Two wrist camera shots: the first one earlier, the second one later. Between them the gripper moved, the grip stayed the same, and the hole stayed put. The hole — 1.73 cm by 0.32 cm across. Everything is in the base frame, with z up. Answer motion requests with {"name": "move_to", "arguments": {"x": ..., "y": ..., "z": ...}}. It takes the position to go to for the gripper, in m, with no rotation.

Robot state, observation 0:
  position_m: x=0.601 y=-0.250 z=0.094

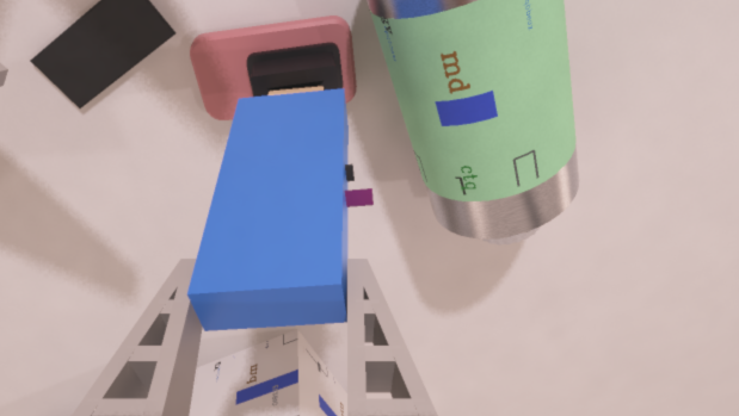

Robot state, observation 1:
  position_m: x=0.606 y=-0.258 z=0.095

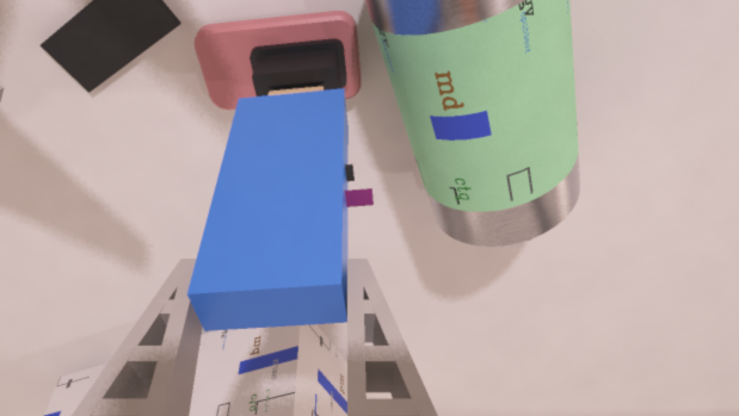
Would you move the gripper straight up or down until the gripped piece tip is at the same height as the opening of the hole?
{"name": "move_to", "arguments": {"x": 0.606, "y": -0.258, "z": 0.093}}

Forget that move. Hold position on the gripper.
{"name": "move_to", "arguments": {"x": 0.606, "y": -0.258, "z": 0.095}}
